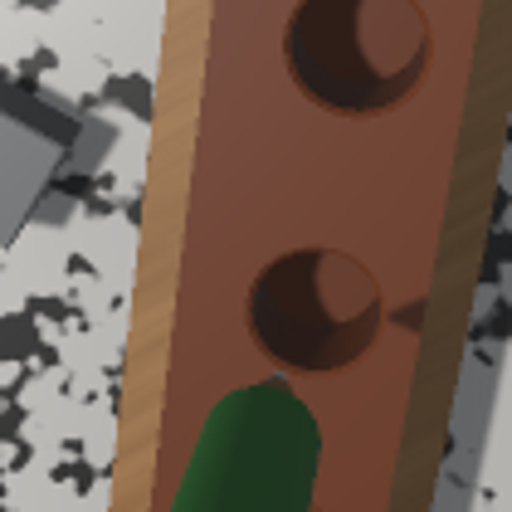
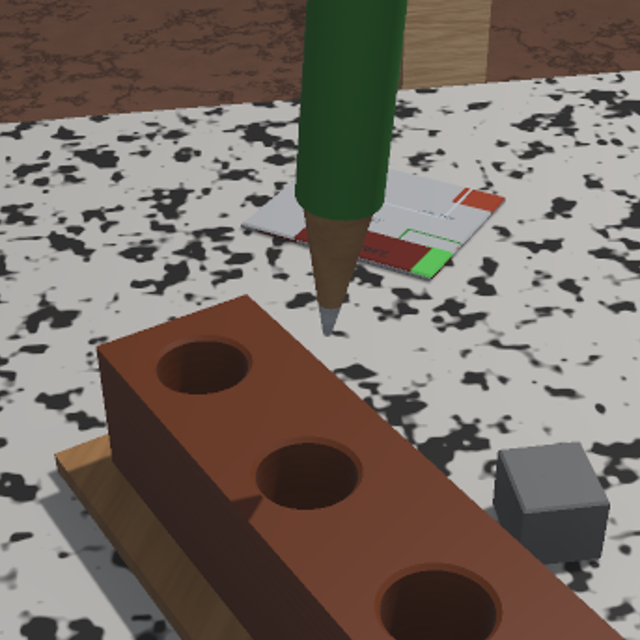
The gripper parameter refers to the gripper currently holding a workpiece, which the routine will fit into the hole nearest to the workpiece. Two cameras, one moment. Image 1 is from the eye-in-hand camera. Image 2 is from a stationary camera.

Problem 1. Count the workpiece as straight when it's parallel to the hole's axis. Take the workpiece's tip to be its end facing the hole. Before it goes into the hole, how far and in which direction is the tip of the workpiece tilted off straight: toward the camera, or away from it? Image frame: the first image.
5.7° away from the camera
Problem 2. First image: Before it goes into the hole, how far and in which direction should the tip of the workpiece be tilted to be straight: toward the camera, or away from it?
5.7° toward the camera
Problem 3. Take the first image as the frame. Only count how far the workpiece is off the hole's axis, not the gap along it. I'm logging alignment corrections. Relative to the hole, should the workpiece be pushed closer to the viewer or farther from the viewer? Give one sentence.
It should be pushed farther from the viewer.
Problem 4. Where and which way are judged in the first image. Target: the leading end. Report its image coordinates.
(280, 376)
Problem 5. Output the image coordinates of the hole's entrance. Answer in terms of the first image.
(316, 313)
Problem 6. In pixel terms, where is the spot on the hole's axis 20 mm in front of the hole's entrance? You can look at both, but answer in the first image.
(308, 362)
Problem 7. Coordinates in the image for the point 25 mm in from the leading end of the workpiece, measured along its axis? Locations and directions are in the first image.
(263, 434)
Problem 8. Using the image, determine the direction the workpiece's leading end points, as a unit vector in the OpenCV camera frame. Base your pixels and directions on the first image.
[0.14, -0.45, 0.88]
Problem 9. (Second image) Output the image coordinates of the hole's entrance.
(306, 471)
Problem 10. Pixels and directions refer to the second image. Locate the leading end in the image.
(327, 333)
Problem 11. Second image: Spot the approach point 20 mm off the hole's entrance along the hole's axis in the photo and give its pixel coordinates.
(304, 386)
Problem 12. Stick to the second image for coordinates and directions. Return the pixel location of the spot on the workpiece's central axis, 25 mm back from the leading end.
(338, 211)
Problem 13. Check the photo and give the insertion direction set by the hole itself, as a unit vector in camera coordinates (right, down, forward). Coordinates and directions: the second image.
[0.03, 0.77, 0.64]
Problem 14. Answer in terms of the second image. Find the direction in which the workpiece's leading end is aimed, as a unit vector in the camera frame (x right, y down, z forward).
[-0.04, 0.72, 0.69]
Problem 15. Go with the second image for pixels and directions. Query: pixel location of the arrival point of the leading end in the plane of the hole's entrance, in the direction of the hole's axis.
(328, 470)
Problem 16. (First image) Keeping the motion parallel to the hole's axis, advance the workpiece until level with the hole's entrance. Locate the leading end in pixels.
(294, 298)
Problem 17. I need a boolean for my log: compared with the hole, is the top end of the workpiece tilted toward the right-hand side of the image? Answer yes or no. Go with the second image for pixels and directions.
yes
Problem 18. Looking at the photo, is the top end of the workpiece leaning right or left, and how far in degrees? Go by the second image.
Right, 4.3°
